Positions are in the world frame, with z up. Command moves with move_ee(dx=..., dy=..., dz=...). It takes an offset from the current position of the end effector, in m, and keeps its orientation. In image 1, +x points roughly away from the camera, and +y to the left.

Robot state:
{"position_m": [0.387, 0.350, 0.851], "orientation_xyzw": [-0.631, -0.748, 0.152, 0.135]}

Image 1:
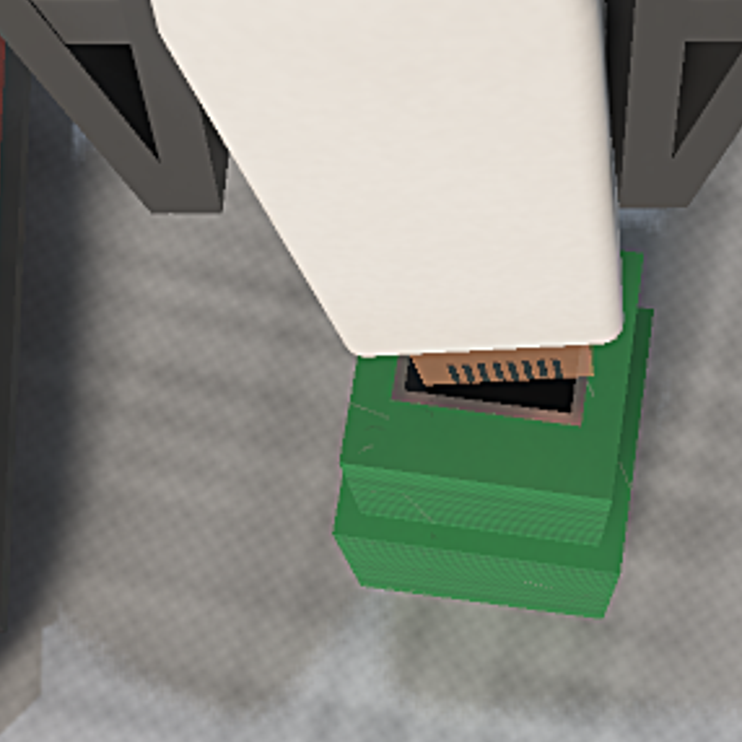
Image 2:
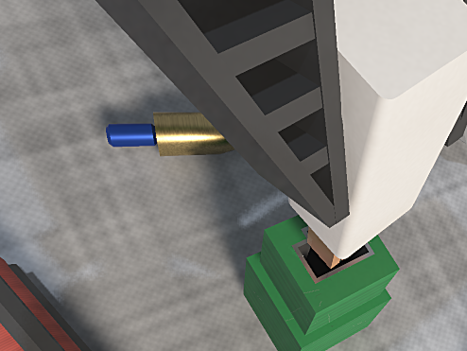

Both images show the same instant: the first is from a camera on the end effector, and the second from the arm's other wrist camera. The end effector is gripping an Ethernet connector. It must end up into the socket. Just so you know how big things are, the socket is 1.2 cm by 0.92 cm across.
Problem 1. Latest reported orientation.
[-0.631, -0.748, 0.152, 0.135]

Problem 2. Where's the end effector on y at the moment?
0.350

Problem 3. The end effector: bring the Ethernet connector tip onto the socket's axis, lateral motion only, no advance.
move_ee(dx=0.000, dy=0.001, dz=0.000)
